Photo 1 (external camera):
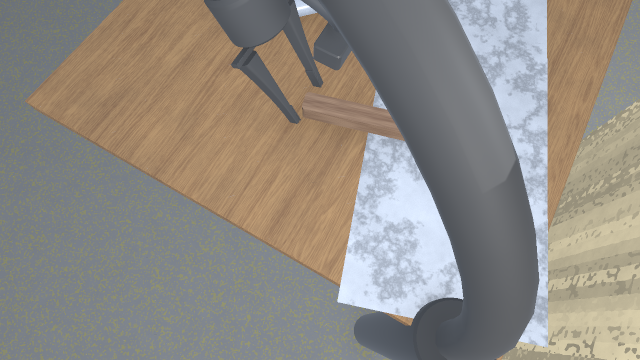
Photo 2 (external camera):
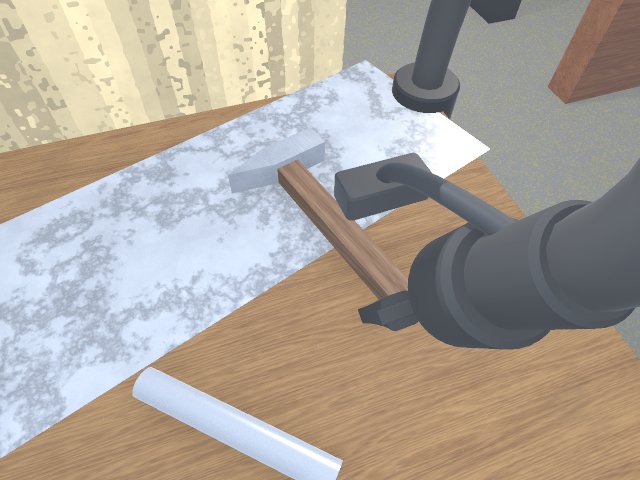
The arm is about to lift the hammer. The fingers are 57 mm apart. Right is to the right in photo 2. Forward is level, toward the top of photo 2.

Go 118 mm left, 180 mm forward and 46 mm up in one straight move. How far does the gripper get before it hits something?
All the way
